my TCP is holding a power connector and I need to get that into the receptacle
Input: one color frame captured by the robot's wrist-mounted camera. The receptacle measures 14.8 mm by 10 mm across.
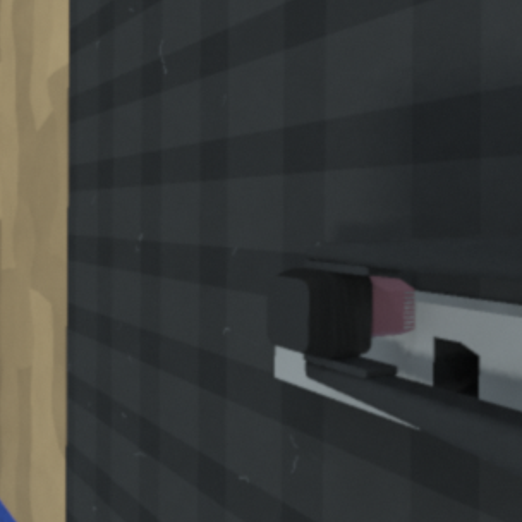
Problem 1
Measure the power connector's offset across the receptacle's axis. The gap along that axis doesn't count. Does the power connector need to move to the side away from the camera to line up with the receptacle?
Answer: No
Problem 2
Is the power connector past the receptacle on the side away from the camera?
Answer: Yes
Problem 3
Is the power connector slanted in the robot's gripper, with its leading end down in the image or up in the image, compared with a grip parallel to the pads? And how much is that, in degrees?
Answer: 0 degrees
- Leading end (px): x=396, y=306
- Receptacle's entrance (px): x=455, y=372
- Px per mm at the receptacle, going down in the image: 4.6
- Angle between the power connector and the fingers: 90 degrees
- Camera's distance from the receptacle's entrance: 17.6 cm
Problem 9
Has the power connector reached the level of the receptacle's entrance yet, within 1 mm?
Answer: No
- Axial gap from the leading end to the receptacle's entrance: 2.5 mm
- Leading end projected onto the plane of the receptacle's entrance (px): x=403, y=305
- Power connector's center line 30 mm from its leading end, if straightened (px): x=306, y=311
